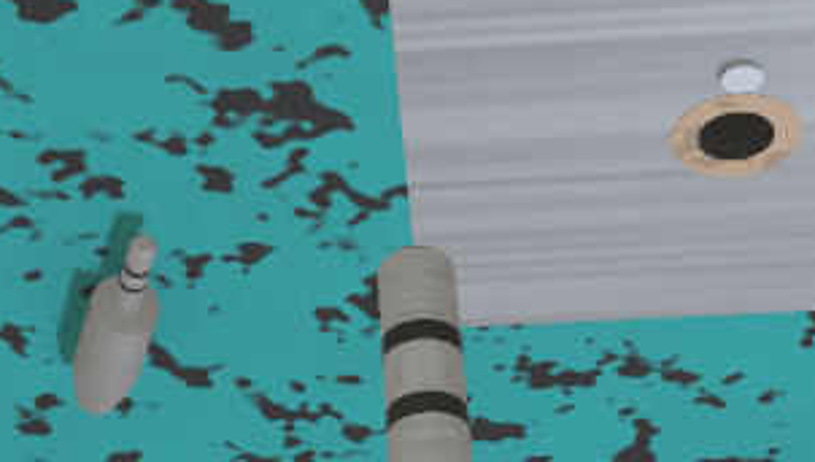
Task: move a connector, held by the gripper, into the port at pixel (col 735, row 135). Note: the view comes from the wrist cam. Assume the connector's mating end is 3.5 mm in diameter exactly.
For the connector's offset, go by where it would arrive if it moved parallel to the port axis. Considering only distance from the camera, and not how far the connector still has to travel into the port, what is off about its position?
It is too close to the camera
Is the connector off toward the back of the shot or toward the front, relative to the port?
Toward the front
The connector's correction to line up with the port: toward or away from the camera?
Away
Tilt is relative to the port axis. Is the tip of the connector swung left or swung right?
It's swung left.
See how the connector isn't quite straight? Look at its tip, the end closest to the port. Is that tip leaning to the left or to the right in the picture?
Left
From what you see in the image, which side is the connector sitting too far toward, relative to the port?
The left
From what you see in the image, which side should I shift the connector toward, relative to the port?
The right
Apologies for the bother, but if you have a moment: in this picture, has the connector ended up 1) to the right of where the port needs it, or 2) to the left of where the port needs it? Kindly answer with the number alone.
2
